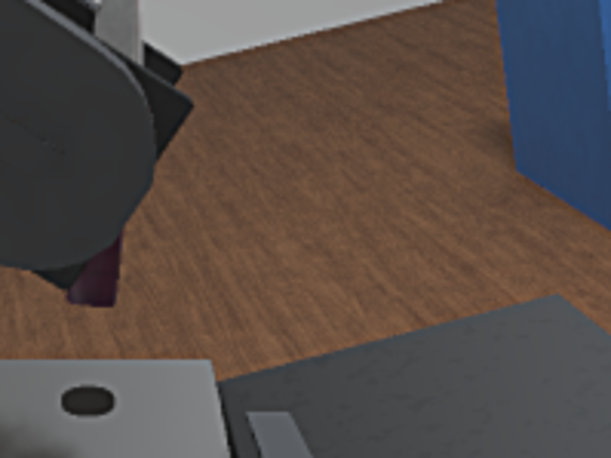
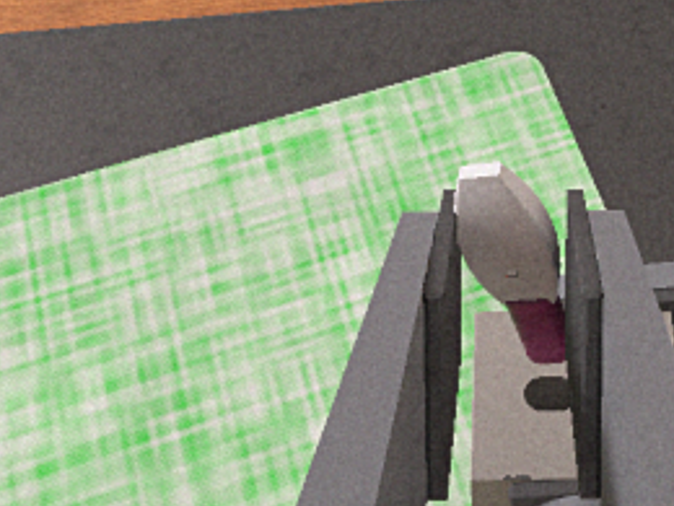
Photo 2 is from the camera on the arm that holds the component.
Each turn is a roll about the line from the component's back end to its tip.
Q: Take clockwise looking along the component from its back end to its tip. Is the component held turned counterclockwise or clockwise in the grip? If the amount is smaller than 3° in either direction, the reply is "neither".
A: clockwise

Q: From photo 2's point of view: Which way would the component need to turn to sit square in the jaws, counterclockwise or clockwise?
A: counterclockwise
